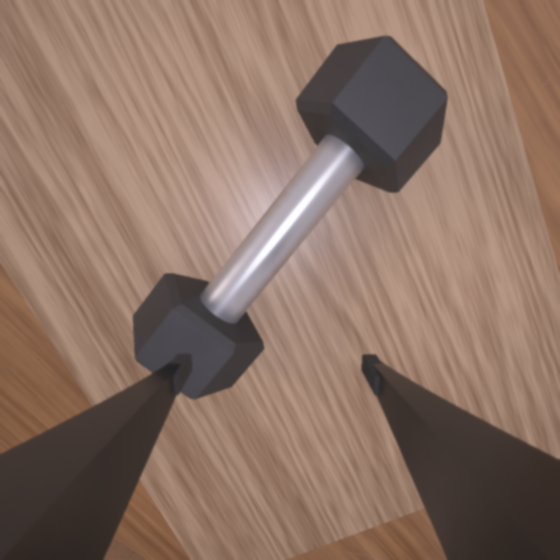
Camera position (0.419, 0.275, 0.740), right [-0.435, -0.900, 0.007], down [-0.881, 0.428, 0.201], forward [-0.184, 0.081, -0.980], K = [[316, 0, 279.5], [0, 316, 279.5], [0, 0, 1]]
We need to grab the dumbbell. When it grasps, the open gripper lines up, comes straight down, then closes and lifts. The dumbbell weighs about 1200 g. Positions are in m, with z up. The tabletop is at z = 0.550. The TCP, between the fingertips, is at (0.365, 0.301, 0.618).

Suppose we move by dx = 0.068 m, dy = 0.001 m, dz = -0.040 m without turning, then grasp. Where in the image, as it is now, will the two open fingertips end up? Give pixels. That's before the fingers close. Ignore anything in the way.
(145, 213) and (285, 214)

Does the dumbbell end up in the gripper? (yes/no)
no

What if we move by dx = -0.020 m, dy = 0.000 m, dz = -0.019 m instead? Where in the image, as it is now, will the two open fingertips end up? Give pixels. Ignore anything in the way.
(223, 378) and (366, 379)

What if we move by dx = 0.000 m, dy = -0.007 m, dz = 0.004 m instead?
(204, 359) and (379, 360)

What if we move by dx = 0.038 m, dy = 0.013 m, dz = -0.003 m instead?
(120, 294) and (293, 295)

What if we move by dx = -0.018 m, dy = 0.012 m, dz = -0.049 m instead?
(211, 357) and (331, 358)
